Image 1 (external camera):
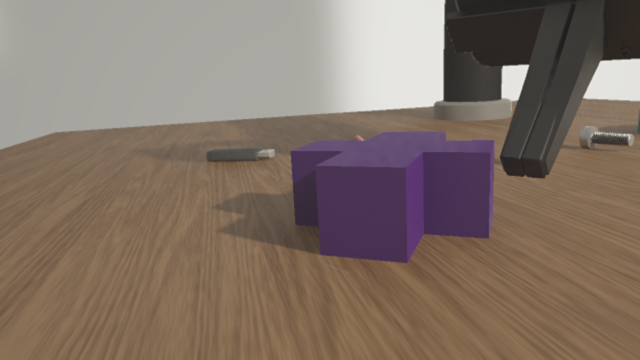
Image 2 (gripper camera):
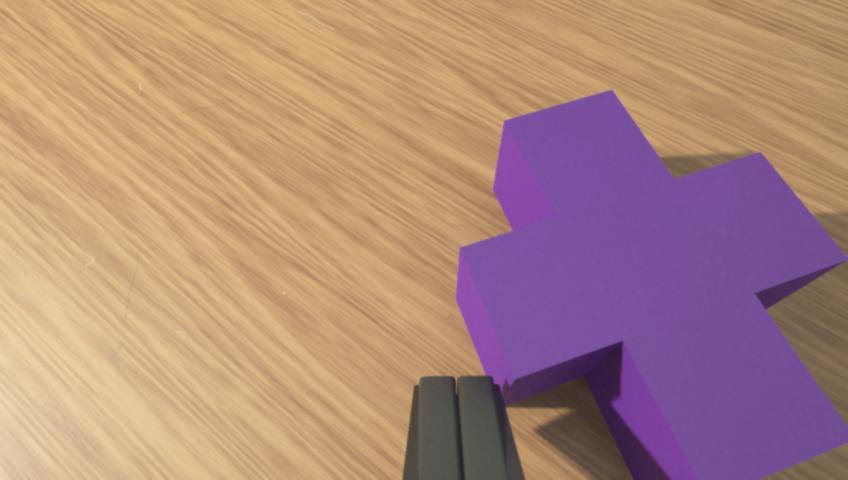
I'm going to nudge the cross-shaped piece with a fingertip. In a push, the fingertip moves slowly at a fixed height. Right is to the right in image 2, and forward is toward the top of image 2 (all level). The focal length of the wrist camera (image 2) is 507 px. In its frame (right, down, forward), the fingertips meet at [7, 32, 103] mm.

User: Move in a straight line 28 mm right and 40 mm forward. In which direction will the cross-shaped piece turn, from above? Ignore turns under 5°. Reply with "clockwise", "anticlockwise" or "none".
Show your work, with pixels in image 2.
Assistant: The push goes from [456, 396] to [568, 221].
In image 2, it goes mostly up.
The center of mass is at [627, 281]. Projected to the push's height, it's at [633, 273].
The push's line passes left of the center of mass.
Pushing up, left of the center of mass, turns it clockwise.
Answer: clockwise

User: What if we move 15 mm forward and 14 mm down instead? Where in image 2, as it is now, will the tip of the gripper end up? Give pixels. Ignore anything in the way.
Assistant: [452, 345]

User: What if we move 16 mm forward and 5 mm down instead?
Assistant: [453, 329]
